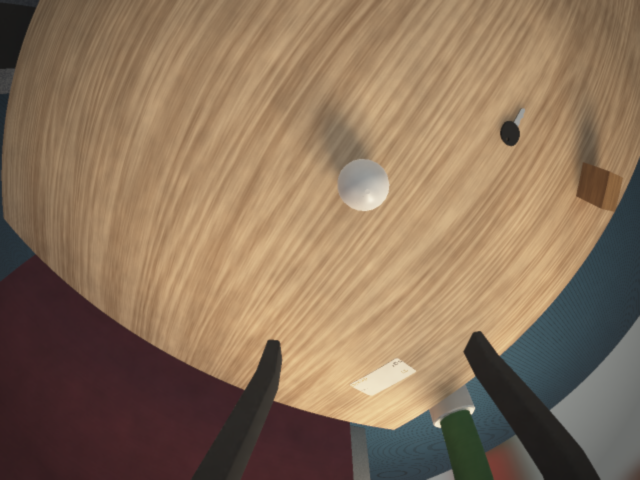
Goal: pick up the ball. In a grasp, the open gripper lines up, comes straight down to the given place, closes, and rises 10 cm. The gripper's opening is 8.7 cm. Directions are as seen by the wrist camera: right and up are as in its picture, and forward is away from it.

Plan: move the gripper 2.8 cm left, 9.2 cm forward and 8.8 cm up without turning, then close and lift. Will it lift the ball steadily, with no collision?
No.

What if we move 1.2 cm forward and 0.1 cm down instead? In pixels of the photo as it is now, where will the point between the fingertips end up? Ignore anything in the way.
(376, 343)

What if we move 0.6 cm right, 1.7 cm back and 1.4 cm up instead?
(410, 334)

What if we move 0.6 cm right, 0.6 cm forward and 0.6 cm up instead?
(391, 334)

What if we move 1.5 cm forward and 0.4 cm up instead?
(375, 331)
